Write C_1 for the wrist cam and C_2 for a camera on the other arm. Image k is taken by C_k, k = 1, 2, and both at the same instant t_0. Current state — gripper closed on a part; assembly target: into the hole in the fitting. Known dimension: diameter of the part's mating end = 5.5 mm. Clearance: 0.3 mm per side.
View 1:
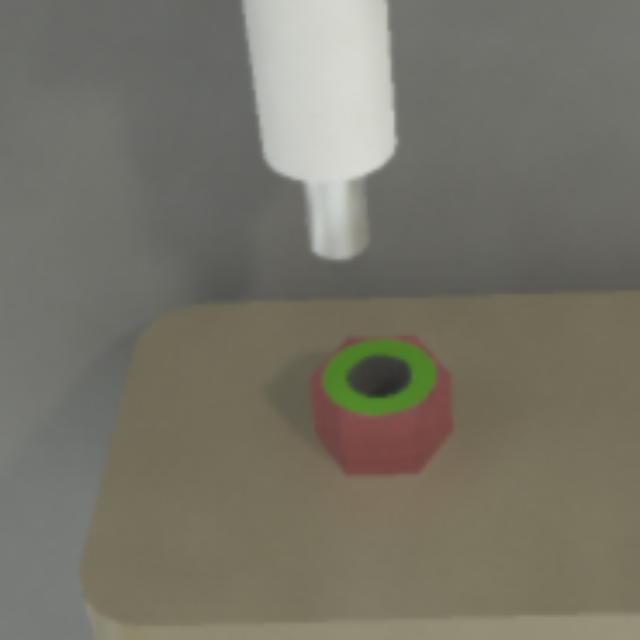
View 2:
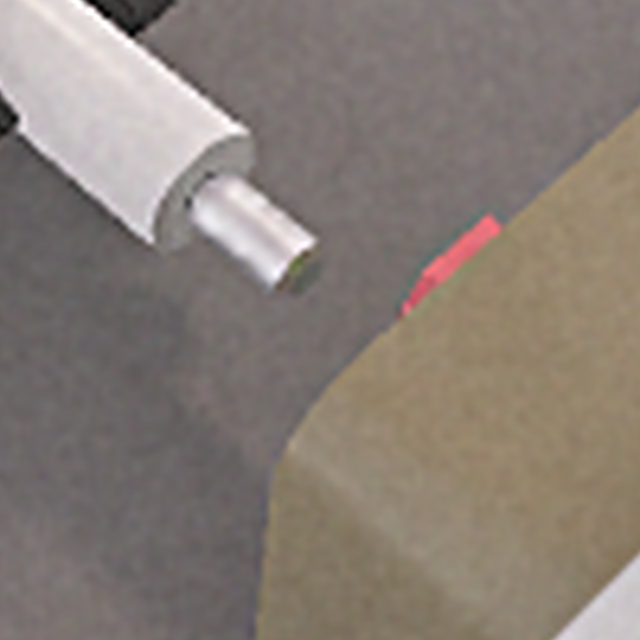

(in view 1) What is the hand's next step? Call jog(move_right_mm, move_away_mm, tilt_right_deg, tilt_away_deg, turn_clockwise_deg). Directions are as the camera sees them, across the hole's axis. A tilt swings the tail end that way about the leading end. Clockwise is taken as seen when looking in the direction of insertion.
jog(2.5, -6.9, 0, 0, 0)
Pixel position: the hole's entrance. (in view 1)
(379, 376)
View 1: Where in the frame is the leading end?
(340, 248)
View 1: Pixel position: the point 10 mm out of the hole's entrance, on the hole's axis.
(372, 291)
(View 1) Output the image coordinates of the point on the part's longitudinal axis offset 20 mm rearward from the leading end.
(320, 52)
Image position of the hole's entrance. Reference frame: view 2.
(446, 287)
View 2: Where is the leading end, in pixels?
(306, 278)
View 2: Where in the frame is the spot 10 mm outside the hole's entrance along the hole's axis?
(342, 204)
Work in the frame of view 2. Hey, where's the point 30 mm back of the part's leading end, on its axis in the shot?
(37, 54)
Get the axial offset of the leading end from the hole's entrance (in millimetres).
10.0 mm
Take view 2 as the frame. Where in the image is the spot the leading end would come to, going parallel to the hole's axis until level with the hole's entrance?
(406, 361)
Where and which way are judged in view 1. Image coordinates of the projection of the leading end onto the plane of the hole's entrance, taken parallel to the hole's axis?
(348, 331)
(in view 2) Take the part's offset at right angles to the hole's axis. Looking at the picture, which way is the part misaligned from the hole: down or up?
Down
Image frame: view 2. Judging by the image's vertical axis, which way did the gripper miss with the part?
Down
